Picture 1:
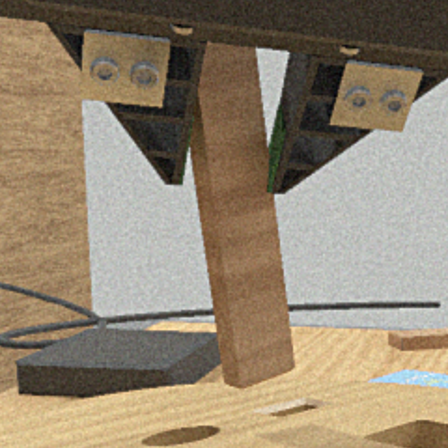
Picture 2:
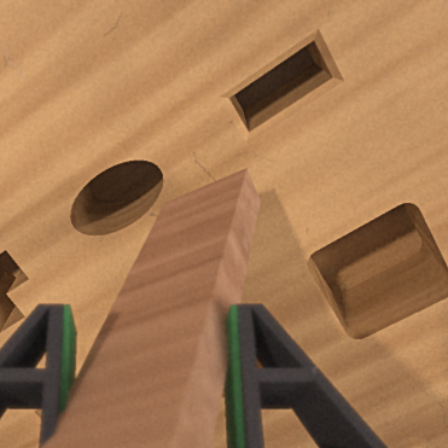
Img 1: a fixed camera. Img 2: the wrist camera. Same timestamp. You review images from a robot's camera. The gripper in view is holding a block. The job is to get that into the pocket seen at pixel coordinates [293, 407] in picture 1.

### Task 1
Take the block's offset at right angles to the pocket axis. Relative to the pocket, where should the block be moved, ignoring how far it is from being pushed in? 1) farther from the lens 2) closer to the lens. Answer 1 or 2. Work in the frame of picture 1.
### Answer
1
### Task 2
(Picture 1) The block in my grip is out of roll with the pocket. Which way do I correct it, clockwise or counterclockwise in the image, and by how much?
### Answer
Counterclockwise, by 7°.
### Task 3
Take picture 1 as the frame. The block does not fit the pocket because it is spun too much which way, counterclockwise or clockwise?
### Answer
clockwise
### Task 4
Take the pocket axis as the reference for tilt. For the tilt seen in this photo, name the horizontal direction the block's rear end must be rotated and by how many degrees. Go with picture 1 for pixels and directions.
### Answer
Right, 6°
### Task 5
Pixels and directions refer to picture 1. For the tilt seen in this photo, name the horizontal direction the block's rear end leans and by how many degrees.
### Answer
Left, 6°
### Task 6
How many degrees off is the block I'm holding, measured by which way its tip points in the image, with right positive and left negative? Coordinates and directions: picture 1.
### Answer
6°
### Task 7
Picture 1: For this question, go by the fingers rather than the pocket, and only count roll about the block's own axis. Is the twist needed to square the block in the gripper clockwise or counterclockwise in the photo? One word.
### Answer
clockwise
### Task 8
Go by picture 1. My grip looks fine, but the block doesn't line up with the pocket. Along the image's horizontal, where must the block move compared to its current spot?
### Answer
To the right of it.
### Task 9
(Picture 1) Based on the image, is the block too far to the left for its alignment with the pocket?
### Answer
Yes
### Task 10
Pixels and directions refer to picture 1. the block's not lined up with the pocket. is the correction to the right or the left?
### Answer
to the right
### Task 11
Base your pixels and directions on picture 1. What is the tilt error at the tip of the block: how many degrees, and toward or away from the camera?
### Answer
7° away from the camera
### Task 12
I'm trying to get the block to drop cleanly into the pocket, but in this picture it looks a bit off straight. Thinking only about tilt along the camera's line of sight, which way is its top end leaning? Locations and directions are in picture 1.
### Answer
Toward the camera
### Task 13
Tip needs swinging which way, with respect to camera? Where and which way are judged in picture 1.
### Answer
Toward the camera.
